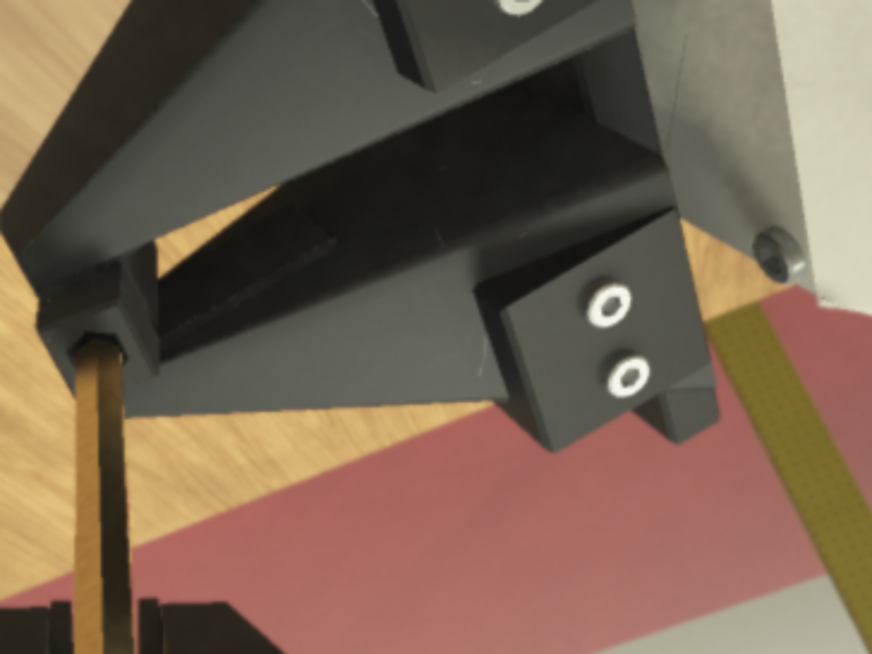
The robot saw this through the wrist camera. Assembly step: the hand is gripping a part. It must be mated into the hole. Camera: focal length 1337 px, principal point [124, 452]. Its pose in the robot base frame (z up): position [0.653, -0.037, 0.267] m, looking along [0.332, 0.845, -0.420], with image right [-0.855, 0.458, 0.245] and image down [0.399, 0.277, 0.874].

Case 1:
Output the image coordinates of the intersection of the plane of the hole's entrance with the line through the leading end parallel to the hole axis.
[98, 356]
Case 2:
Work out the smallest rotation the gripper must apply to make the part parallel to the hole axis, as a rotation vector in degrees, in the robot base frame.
[0, 3, 1]
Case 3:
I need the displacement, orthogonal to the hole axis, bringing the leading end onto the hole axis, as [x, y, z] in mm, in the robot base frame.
[0.0, -0.1, -0.1]
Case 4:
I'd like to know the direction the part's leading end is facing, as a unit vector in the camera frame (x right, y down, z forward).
[-0.03, -0.60, 0.80]
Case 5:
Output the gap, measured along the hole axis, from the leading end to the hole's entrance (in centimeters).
0.02 cm
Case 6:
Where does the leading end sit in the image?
[98, 357]
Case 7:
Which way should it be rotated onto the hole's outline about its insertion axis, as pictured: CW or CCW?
CCW
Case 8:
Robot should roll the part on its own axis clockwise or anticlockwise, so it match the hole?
anticlockwise
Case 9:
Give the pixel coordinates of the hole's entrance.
[97, 355]
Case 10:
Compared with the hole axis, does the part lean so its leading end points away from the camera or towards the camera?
away
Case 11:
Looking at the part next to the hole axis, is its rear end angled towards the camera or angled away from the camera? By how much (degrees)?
towards, 1.9°
